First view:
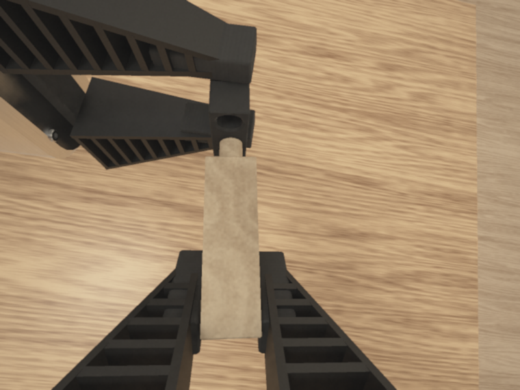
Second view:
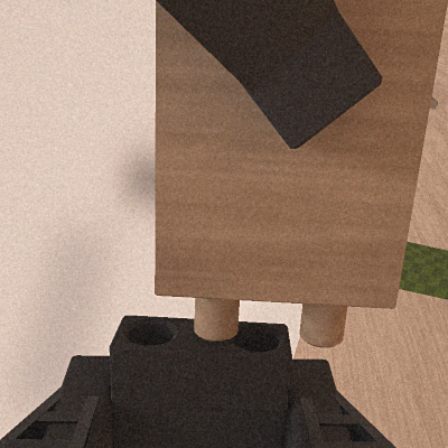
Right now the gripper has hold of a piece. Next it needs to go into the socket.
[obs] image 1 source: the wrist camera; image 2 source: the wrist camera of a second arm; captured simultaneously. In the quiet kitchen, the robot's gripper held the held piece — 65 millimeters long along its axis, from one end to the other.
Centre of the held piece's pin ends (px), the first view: (230,154)
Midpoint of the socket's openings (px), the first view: (229,138)
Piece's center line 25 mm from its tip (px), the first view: (231,215)
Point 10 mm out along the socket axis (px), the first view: (228,164)
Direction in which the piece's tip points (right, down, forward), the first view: [-0.03, -0.95, 0.32]
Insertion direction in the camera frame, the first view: [-0.01, -0.95, 0.32]
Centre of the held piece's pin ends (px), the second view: (268,335)
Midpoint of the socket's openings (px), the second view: (203,334)
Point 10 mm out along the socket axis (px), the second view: (205,285)
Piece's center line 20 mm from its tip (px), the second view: (276,234)
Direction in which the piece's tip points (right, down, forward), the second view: [-0.05, 0.94, 0.34]
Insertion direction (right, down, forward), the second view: [-0.05, 0.93, 0.36]
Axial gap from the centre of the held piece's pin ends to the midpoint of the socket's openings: 0.2 mm
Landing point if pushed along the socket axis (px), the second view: (268,336)
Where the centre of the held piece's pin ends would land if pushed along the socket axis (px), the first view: (230,153)

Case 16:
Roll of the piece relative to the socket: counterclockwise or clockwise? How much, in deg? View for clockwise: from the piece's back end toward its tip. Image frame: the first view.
0°

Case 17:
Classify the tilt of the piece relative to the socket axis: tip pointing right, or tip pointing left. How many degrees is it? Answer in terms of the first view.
1° left

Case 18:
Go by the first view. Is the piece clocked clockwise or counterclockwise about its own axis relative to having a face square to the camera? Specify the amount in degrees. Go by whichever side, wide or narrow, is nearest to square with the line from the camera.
0°

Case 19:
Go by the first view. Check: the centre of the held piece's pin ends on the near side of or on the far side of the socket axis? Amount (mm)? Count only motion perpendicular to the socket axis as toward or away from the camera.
12.2 mm to the far side
